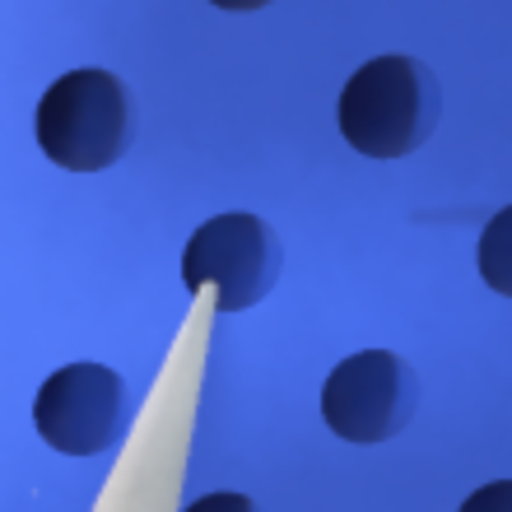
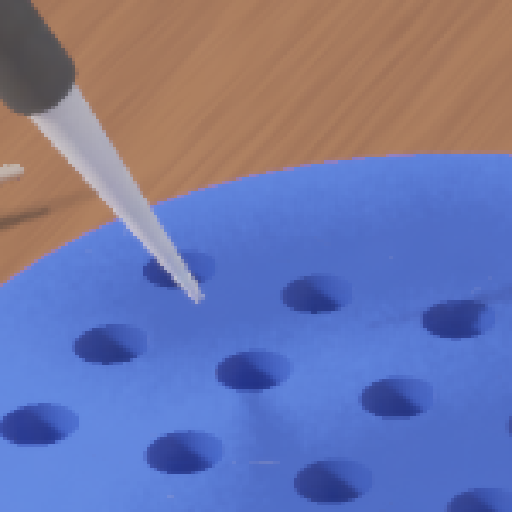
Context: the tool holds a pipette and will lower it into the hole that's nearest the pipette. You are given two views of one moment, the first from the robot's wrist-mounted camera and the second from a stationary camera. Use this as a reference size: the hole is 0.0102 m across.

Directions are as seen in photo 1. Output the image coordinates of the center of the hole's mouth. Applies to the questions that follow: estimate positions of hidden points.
(232, 262)

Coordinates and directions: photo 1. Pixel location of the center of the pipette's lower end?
(209, 289)

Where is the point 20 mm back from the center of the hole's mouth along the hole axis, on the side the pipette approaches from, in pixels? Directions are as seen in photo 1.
(307, 307)

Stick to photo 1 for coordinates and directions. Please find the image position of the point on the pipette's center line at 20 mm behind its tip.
(171, 405)

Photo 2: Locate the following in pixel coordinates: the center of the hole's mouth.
(253, 370)

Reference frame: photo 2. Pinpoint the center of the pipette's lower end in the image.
(198, 297)

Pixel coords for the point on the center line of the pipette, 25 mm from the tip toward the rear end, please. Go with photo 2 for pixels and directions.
(119, 190)

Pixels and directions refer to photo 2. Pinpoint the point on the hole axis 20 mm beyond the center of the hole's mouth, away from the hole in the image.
(239, 239)

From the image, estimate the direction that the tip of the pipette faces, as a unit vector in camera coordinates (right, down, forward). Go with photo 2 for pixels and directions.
[0.21, 0.43, 0.88]

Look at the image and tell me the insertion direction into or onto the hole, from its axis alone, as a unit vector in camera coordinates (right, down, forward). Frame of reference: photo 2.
[-0.03, 0.79, 0.61]

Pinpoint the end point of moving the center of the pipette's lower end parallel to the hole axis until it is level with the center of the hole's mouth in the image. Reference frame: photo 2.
(208, 380)

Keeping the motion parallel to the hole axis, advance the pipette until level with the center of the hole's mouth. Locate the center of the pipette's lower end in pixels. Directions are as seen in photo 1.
(169, 261)

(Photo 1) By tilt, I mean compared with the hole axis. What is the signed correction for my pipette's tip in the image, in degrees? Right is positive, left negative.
-23°

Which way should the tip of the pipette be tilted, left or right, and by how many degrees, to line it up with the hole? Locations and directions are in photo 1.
Left, 23 degrees

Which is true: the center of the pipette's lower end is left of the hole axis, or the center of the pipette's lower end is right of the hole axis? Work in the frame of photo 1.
left

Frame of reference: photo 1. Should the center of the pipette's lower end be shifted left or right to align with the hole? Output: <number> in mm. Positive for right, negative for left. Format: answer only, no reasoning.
6

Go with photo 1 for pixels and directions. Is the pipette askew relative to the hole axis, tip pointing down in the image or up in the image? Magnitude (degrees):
up, 17°

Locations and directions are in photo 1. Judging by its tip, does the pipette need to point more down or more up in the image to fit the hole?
down

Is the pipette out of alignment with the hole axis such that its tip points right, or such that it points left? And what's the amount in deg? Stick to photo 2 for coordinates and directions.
right, 19°

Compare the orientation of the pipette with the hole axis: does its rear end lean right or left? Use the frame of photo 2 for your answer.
left

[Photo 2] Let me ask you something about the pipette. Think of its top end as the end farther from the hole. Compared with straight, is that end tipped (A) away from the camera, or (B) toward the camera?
B

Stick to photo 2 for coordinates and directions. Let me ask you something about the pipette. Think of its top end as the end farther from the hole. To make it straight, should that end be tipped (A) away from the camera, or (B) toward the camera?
A
